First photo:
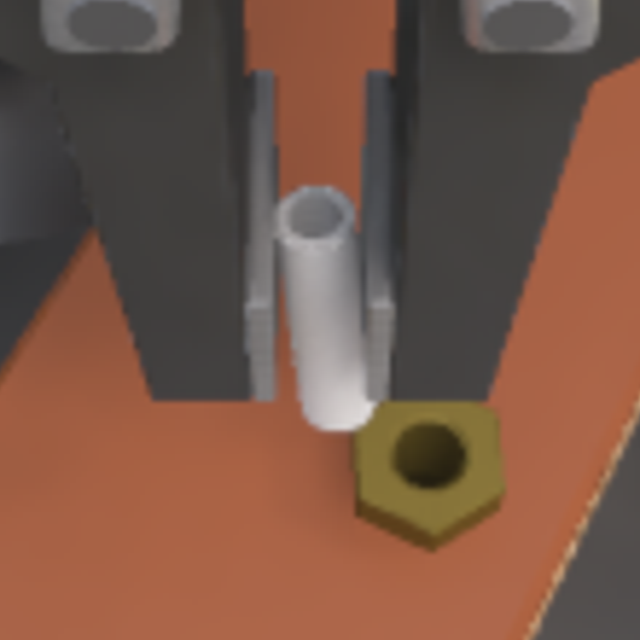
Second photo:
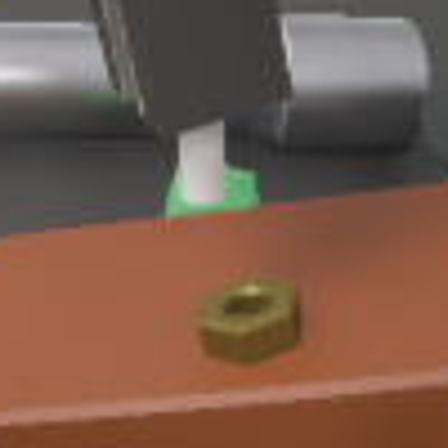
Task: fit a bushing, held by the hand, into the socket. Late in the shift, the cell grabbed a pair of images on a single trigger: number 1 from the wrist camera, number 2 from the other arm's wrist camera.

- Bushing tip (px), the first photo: (338, 400)
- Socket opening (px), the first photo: (428, 452)
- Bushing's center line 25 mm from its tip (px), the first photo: (315, 223)
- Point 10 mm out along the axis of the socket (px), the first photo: (435, 412)
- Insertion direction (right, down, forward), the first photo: [0.00, 0.40, 0.92]
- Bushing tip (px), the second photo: (204, 197)
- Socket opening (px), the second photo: (246, 301)
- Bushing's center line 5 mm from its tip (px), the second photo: (202, 165)
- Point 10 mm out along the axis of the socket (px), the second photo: (233, 243)
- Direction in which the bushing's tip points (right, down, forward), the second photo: [0.05, 0.95, 0.31]
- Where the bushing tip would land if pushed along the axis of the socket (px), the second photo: (223, 278)
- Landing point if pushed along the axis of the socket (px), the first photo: (336, 456)
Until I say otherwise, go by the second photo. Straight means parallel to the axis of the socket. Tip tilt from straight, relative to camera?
7° toward the camera.
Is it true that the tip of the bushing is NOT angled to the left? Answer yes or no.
no
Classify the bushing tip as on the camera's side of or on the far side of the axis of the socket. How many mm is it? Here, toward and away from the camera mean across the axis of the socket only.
Far side, 8.5 mm
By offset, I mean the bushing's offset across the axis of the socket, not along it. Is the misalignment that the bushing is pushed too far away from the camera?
Yes
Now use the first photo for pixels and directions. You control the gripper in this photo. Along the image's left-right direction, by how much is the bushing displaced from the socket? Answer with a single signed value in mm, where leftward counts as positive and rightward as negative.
+8.8 mm
